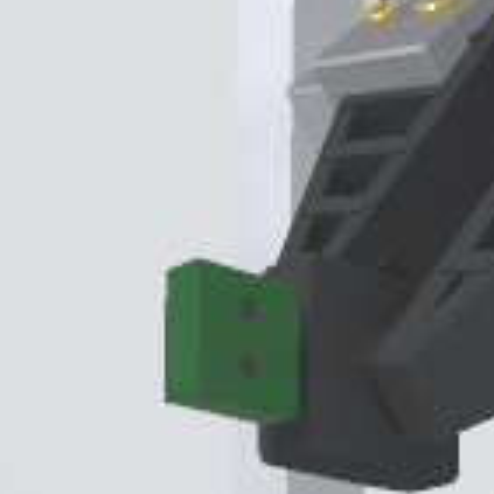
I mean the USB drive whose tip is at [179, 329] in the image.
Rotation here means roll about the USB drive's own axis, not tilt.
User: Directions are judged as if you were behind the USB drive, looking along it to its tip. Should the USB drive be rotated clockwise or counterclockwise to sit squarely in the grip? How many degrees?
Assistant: counterclockwise, 14.4°

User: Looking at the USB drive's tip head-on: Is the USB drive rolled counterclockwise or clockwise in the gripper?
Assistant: counterclockwise
